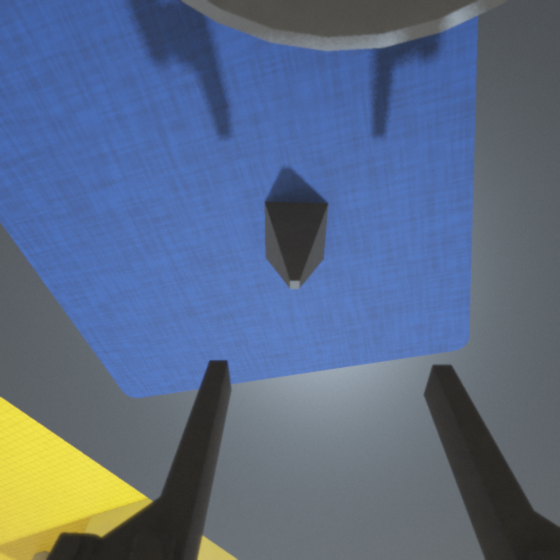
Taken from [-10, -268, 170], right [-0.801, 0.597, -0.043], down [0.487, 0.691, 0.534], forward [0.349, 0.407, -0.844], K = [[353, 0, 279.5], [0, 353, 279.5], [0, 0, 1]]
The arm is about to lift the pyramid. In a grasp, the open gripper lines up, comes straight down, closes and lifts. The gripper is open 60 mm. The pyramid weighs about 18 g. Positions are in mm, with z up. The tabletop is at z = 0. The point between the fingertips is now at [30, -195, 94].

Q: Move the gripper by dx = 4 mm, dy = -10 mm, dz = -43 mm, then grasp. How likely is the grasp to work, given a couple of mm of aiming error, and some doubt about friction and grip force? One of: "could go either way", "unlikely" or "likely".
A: could go either way
